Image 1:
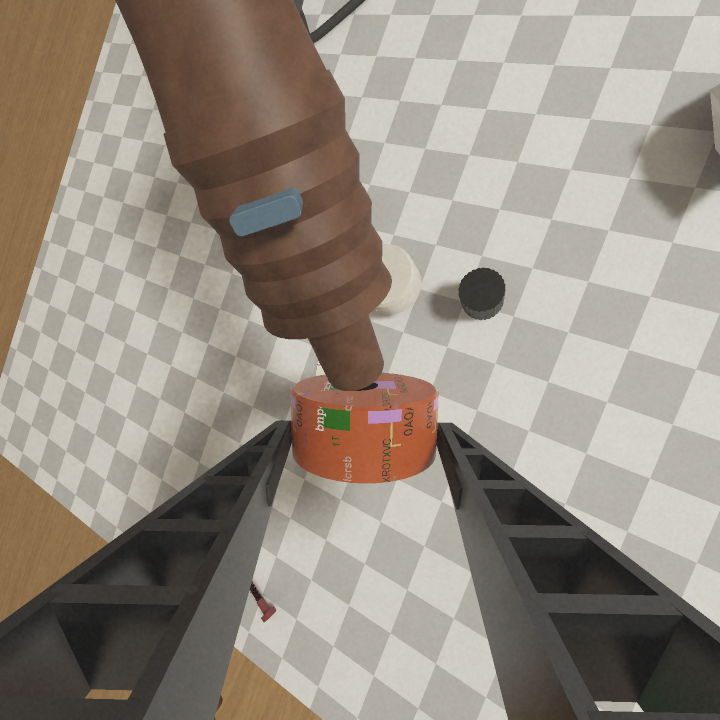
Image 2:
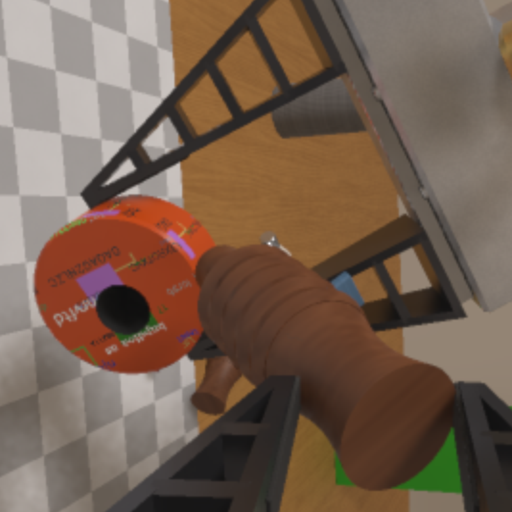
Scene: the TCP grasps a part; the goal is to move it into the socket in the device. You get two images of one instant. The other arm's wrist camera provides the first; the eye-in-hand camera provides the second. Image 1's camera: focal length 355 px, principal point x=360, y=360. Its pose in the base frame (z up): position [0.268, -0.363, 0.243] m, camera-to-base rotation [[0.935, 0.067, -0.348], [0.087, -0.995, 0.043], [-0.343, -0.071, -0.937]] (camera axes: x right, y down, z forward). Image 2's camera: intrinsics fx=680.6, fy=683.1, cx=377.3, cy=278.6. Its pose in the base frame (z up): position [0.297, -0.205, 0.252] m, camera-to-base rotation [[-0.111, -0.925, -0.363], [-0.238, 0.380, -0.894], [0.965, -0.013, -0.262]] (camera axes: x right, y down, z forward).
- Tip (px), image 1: x=356, y=370
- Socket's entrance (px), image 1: x=355, y=385
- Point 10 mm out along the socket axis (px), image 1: x=355, y=357
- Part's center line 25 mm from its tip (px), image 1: x=320, y=283
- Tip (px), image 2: x=219, y=269
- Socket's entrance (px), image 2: x=123, y=309
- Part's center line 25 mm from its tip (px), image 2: x=258, y=303
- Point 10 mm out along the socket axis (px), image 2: x=110, y=324
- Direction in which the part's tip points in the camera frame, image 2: [-0.55, -0.34, 0.76]
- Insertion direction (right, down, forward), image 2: [0.02, -0.37, 0.93]
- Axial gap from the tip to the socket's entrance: 13.0 mm
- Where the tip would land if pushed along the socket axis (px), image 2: x=230, y=253
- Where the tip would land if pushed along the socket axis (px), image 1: x=355, y=420

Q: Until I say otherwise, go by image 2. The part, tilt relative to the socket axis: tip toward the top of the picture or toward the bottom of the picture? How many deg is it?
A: 2.1° up

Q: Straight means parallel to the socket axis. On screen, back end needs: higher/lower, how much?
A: Higher, 2.1°

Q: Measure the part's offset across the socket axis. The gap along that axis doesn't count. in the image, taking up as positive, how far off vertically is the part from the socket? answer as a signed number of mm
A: +18.1 mm

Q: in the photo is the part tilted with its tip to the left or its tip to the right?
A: left

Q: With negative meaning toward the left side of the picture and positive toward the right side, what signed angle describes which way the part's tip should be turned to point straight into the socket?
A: +34.6°

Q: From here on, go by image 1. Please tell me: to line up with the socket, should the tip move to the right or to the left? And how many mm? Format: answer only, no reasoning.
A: 0.3 mm left

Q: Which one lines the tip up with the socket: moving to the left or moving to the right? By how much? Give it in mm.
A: 0.3 mm left

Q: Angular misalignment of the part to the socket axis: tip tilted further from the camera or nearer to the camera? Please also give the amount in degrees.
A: 30.6° further
